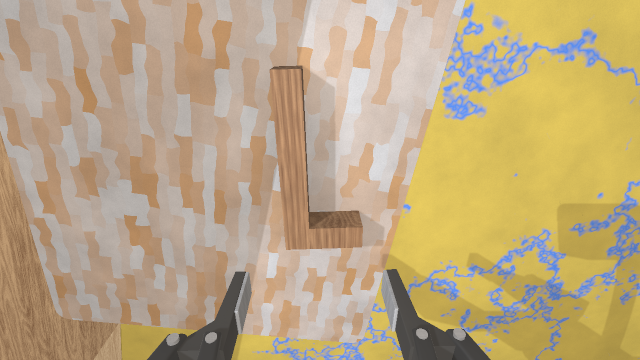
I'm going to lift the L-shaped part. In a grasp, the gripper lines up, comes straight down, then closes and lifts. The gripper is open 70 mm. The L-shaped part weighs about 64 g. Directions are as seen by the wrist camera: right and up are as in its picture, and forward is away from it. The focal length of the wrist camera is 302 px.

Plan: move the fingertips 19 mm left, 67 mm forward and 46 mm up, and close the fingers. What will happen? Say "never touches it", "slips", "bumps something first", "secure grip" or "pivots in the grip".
never touches it

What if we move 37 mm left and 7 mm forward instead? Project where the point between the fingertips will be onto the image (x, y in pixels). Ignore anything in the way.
[250, 276]

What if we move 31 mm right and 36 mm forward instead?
[365, 262]
